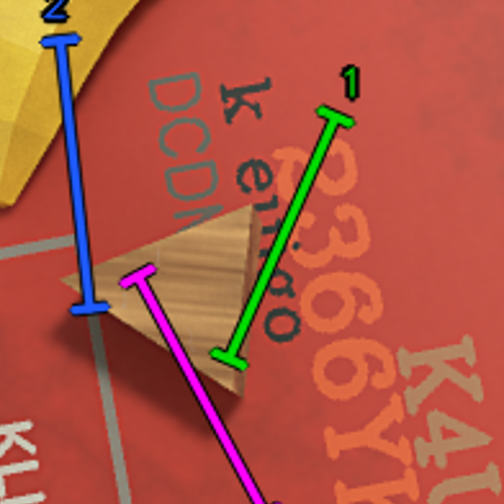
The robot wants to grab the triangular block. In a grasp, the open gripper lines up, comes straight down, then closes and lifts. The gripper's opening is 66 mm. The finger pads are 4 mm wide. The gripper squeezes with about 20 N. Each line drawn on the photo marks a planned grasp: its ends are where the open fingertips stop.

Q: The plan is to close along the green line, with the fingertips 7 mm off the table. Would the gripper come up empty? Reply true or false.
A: true
